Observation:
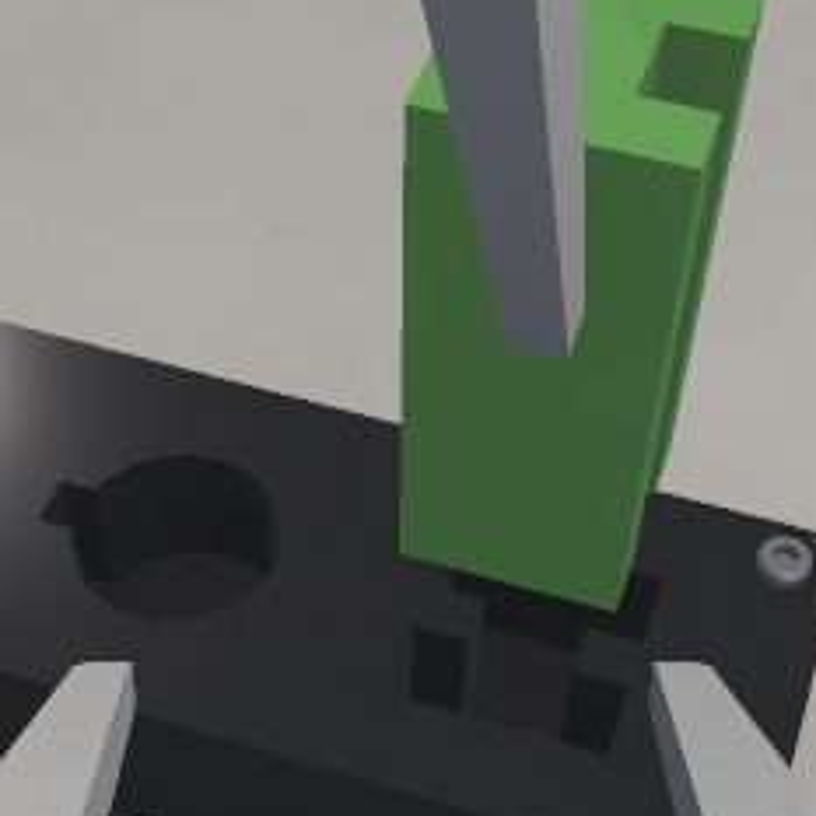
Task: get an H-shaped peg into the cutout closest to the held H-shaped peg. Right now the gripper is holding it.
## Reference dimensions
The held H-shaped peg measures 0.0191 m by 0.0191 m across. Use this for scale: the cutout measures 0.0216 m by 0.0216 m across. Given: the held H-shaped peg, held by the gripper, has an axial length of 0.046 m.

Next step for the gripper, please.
It's lined up and straight, so slide it straight in.
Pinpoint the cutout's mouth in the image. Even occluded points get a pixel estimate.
(527, 632)
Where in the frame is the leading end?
(537, 500)
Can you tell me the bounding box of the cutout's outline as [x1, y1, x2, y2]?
[393, 525, 656, 749]
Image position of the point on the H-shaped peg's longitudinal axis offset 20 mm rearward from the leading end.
(557, 333)
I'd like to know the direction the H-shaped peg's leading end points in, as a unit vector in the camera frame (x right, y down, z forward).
[0.00, 0.55, 0.83]
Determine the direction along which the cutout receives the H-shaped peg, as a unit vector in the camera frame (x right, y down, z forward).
[0.00, 0.55, 0.83]
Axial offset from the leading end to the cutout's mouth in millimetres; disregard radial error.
19.9 mm
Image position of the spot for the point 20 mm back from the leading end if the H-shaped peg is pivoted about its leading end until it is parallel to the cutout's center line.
(557, 333)
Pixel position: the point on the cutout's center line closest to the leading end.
(543, 500)
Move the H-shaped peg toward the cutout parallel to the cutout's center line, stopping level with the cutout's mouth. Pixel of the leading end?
(522, 632)
